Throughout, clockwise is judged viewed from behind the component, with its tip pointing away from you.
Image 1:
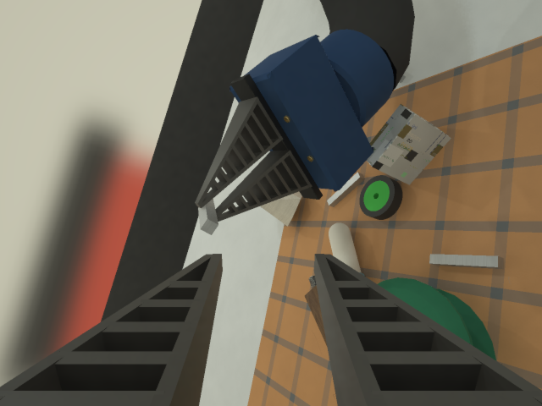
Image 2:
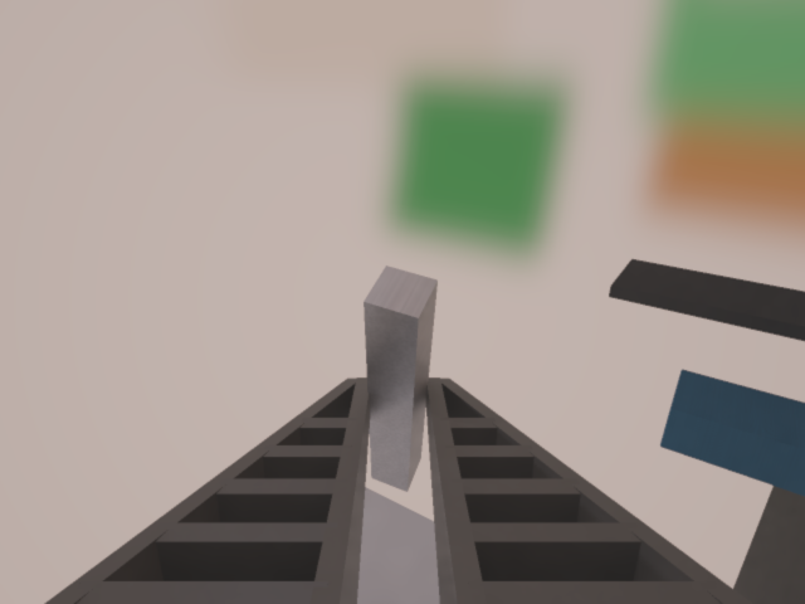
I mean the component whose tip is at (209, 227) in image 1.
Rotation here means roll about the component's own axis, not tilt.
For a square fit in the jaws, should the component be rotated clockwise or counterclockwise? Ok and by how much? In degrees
21.8 degrees counterclockwise
